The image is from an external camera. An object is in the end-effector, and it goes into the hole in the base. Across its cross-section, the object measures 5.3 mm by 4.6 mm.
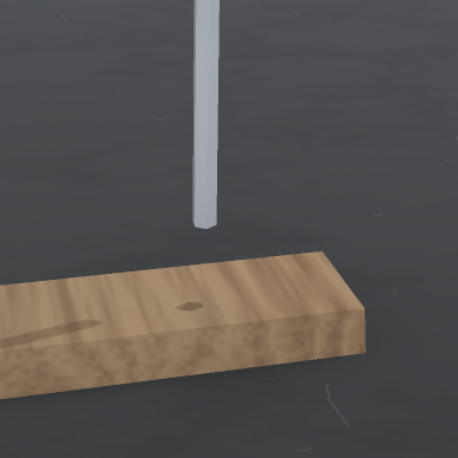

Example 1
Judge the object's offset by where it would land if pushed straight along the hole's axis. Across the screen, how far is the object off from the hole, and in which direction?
4 mm to the right
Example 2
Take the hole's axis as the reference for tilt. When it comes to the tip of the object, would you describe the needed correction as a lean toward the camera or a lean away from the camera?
Toward
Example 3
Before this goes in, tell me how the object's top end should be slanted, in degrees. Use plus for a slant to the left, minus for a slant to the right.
+2°
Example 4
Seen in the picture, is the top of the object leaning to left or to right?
right
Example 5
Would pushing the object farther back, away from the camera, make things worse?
Yes
